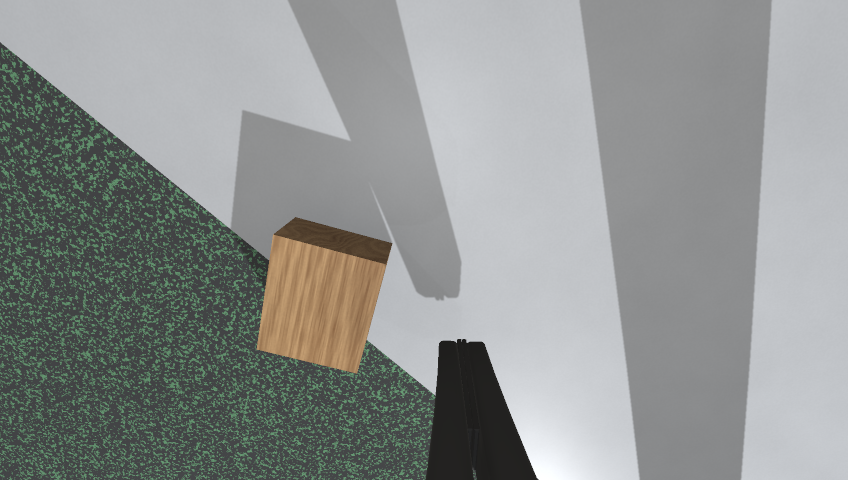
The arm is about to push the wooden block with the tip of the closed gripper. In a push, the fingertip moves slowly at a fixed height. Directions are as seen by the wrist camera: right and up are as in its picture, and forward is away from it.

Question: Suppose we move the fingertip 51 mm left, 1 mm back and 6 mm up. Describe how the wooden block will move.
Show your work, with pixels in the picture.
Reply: The push goes from [460, 355] to [323, 340].
In the picture, it goes mostly left.
The center of mass is at [326, 295]. Projected to the push's height, it's at [323, 299].
The push's line passes below the center of mass.
Pushing left, below the center of mass, turns it clockwise.
Answer: It slides, and turns clockwise by about 35° (seen from above).
